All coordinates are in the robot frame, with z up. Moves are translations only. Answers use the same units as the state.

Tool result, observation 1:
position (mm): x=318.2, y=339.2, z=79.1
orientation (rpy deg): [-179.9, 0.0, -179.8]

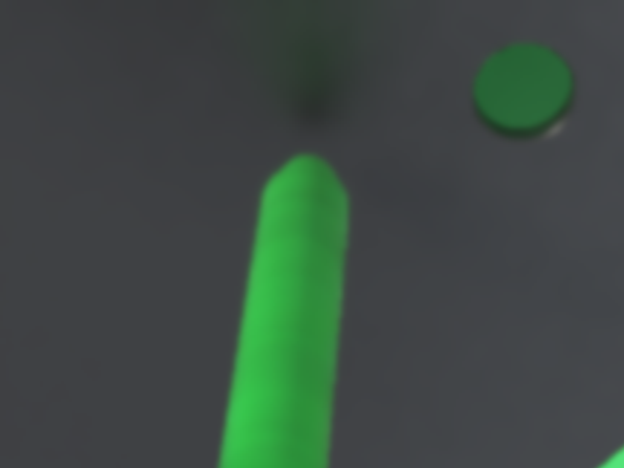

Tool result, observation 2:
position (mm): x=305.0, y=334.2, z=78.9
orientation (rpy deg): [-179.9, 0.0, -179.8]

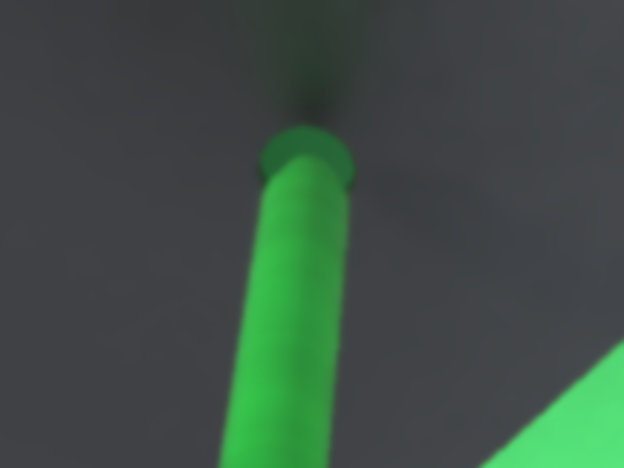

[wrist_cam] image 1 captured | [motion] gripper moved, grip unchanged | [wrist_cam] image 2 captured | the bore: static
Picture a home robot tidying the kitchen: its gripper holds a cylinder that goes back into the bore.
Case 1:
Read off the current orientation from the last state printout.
[-179.9, 0.0, -179.8]
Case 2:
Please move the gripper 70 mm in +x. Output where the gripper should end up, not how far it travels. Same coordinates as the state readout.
x=375.0, y=334.2, z=78.9
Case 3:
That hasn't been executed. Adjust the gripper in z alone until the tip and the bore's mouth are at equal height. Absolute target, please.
x=305.0, y=334.2, z=75.1
